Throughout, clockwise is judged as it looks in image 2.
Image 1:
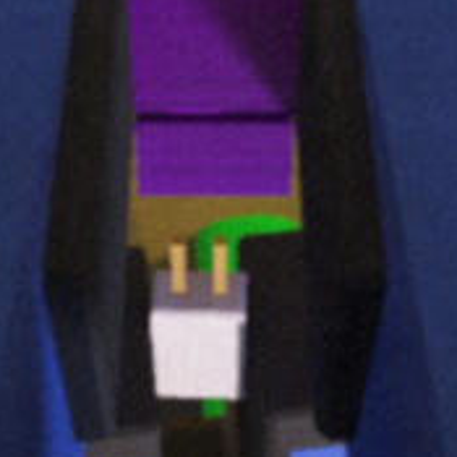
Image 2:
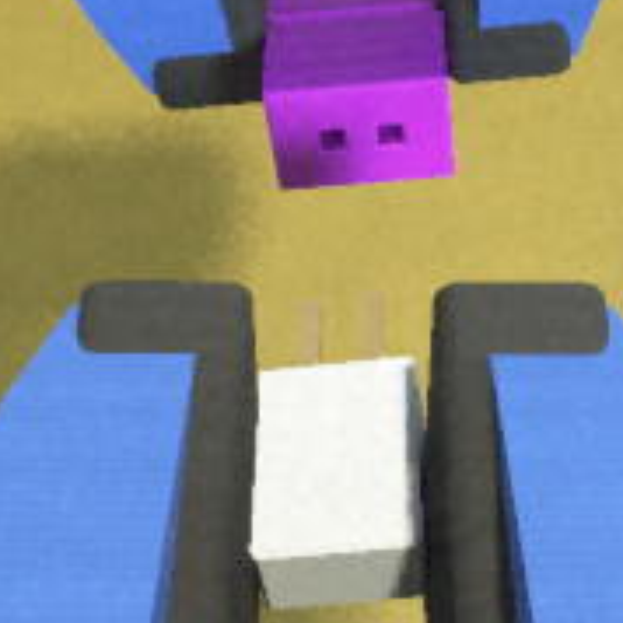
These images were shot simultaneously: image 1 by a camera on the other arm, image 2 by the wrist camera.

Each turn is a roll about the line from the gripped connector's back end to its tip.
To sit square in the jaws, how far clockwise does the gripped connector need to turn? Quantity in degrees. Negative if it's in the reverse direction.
8.4
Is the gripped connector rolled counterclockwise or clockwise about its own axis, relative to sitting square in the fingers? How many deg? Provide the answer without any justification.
Counterclockwise, 8.4°
